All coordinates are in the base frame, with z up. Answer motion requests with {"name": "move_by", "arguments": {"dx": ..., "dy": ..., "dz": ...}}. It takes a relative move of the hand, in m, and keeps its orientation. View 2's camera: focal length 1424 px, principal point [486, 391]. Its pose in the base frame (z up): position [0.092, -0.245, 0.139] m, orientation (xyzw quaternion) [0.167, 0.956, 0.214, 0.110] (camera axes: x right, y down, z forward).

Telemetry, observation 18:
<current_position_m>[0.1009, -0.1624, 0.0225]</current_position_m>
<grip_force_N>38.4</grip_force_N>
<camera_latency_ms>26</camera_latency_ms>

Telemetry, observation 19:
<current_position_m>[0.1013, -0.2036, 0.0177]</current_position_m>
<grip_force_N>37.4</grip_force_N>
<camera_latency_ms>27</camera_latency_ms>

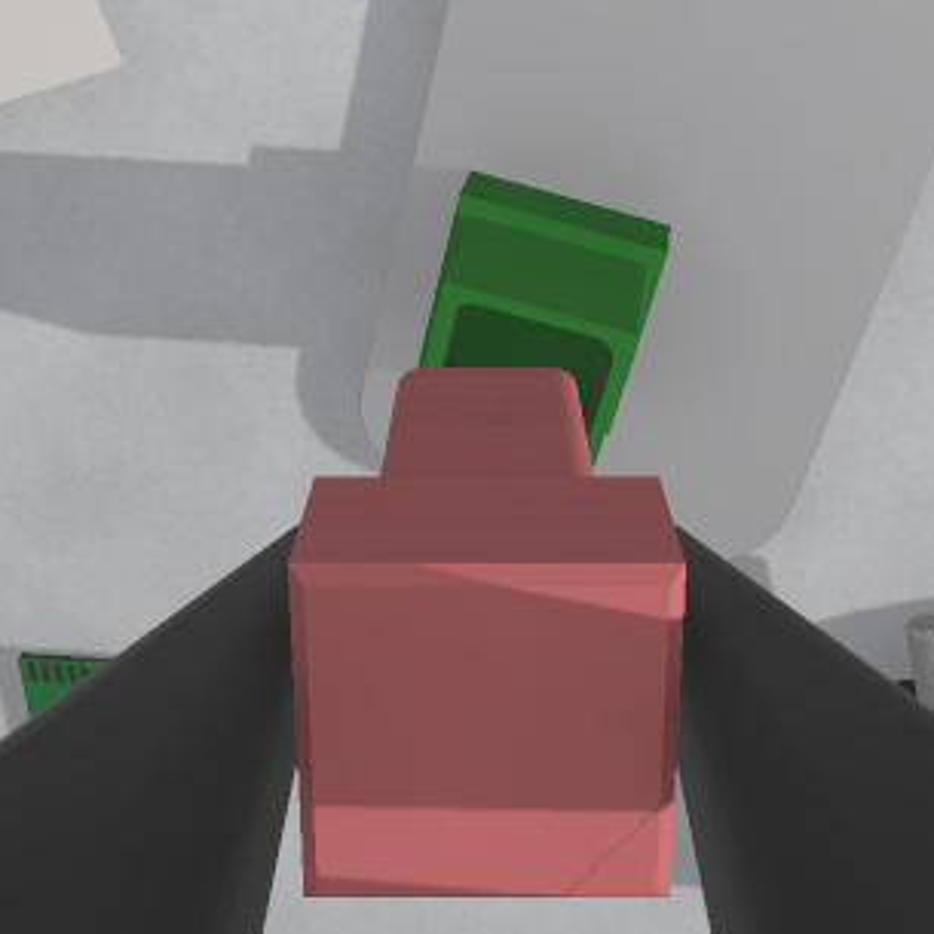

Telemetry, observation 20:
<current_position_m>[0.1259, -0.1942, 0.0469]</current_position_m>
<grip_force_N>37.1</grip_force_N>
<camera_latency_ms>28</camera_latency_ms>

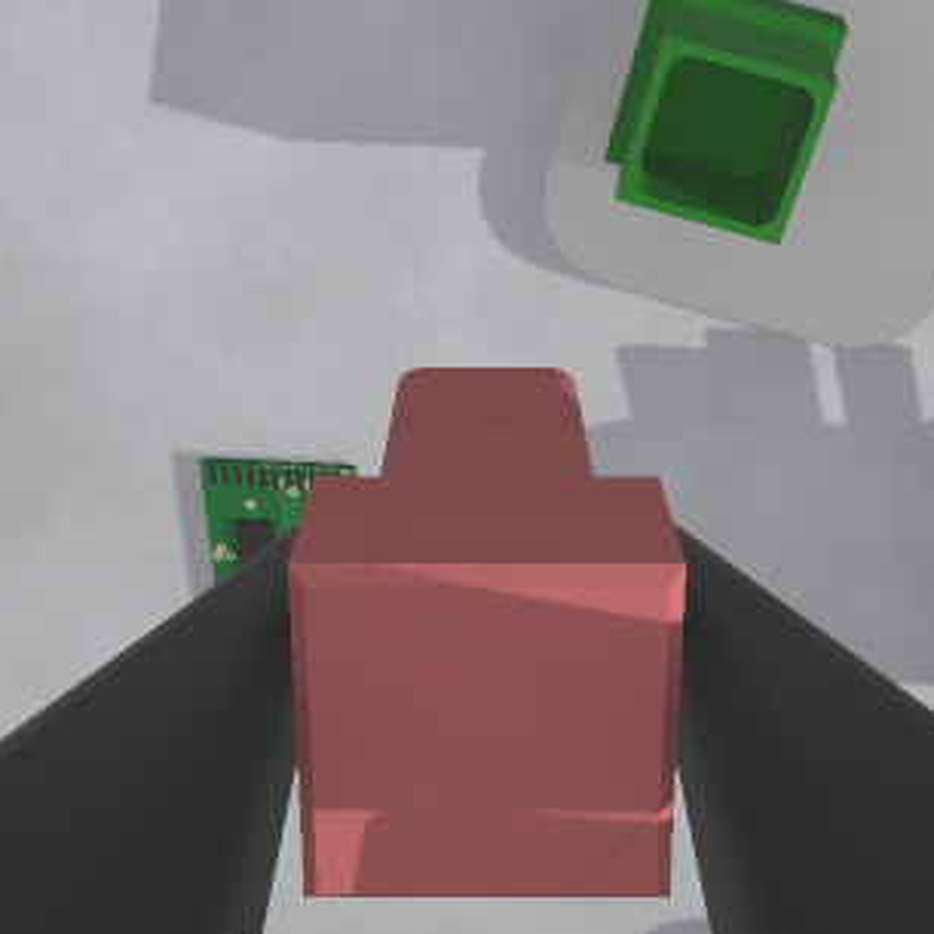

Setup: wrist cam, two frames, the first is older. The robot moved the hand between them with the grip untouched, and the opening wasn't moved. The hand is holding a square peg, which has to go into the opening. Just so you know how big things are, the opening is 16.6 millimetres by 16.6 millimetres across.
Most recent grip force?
37.1 N
